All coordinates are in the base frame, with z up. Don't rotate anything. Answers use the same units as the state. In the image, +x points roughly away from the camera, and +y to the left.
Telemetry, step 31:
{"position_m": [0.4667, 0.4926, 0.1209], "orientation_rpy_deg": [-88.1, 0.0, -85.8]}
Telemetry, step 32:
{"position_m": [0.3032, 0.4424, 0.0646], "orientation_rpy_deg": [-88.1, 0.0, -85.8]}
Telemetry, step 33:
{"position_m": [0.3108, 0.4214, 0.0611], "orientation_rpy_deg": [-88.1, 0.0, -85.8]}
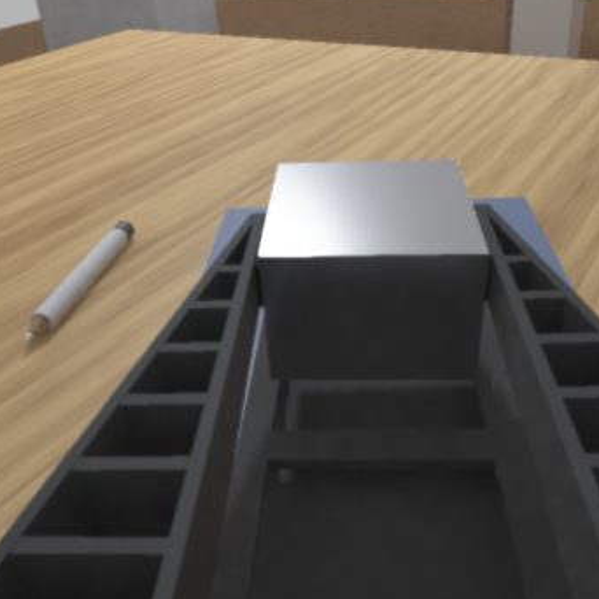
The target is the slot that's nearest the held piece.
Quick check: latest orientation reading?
[-88.1, 0.0, -85.8]
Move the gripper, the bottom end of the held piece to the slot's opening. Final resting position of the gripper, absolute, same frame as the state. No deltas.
[0.3095, 0.4200, 0.0465]
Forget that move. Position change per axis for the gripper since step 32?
[0.0076, -0.0210, -0.0035]
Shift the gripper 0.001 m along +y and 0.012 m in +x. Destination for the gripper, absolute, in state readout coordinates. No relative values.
[0.3228, 0.4224, 0.0611]
